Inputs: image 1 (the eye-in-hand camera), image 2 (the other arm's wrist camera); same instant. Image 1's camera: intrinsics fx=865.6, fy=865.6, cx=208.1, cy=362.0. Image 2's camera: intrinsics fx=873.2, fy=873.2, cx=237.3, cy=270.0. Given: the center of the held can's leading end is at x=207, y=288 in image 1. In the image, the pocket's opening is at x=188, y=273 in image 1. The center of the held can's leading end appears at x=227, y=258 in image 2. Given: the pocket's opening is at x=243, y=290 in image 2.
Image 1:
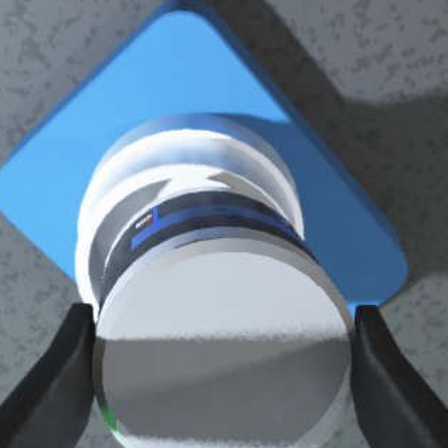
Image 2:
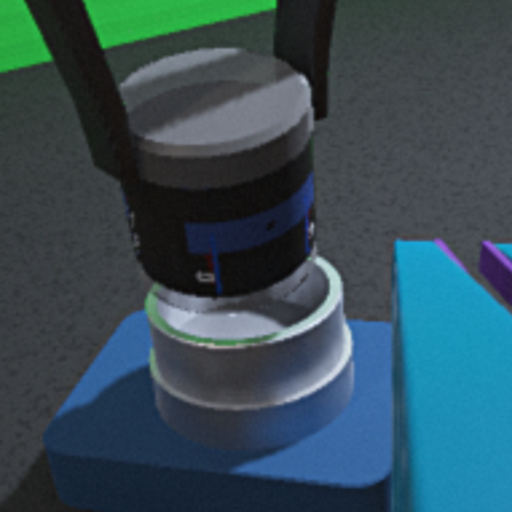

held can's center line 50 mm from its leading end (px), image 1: x=226, y=367
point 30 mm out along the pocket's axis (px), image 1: x=183, y=332
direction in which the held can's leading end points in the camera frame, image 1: [-0.07, -0.38, 0.92]
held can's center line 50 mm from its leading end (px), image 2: x=208, y=104
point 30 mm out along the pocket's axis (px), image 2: x=231, y=199
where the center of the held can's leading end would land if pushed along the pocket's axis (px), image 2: x=233, y=300
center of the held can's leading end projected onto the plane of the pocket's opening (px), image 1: x=208, y=263

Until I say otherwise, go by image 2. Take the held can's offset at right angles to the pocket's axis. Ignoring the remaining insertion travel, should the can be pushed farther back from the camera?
Yes.

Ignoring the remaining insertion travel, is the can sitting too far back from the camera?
No.

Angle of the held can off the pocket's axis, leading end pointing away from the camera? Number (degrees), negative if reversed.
12

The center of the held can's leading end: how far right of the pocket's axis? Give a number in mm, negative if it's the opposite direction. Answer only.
-3

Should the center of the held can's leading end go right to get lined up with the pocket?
yes
